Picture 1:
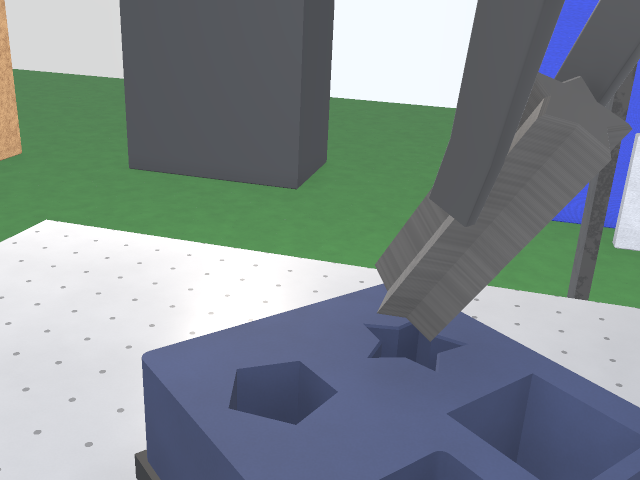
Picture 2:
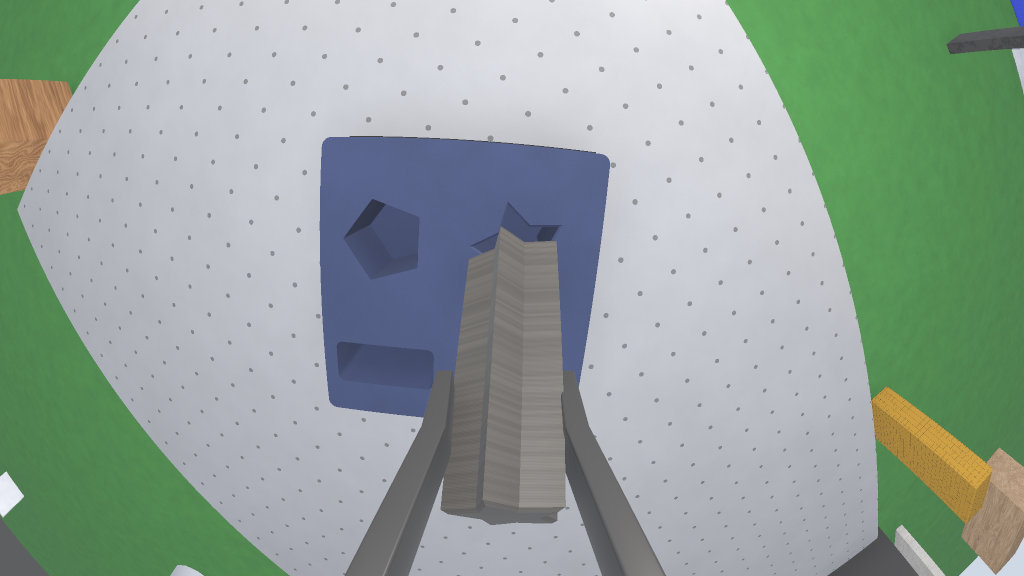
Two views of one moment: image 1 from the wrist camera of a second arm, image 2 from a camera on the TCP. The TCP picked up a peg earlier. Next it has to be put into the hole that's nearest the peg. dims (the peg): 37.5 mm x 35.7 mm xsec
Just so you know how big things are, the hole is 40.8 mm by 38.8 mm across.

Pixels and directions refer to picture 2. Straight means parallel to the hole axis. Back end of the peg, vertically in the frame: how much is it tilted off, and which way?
34°, down
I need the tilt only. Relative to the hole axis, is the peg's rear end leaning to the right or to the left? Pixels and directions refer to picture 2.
left
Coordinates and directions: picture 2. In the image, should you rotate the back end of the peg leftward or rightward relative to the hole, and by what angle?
Rightward, 3°
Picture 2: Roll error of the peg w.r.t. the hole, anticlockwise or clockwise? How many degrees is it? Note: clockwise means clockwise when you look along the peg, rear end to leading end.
5° anticlockwise
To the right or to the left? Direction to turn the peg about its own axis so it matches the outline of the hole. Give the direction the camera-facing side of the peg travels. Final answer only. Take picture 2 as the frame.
right
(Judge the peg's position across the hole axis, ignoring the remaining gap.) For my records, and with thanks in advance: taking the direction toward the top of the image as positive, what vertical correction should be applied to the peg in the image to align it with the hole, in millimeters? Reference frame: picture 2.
-0.8 mm
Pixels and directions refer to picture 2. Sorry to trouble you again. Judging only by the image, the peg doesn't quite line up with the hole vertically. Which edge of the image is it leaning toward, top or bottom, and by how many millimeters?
Top, 0.8 mm
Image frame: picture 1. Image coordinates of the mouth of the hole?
[411, 341]
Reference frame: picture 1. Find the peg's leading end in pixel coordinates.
[410, 299]
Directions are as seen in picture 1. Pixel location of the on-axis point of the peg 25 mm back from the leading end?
[442, 263]
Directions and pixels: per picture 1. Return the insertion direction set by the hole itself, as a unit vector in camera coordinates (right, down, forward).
[-0.04, 0.94, 0.35]
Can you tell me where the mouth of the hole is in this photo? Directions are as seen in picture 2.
[519, 250]
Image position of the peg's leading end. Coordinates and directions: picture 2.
[516, 257]
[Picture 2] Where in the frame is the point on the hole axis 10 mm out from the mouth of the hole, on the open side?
[520, 255]
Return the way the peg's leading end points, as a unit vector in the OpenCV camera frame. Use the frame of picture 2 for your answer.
[0.04, -0.77, 0.63]
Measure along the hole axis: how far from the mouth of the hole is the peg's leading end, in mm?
19.4 mm
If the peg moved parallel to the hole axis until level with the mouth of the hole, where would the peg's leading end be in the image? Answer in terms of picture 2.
[514, 248]
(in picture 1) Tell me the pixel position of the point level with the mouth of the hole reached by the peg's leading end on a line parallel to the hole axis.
[406, 342]
